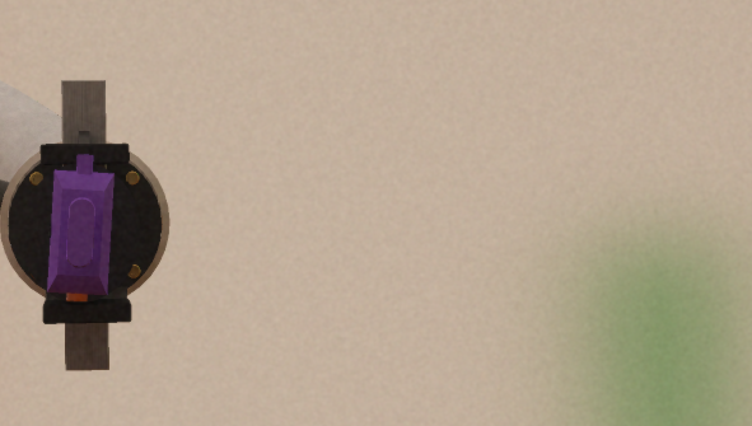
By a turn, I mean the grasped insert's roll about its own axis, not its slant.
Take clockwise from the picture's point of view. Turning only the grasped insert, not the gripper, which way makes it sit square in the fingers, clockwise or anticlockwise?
Anticlockwise
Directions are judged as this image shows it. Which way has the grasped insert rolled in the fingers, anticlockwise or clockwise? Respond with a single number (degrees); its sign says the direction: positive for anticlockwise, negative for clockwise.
-4
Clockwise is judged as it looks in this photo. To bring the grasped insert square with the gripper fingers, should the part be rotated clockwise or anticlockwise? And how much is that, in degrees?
Anticlockwise, 4°
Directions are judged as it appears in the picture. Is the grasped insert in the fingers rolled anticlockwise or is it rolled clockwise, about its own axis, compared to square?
Clockwise
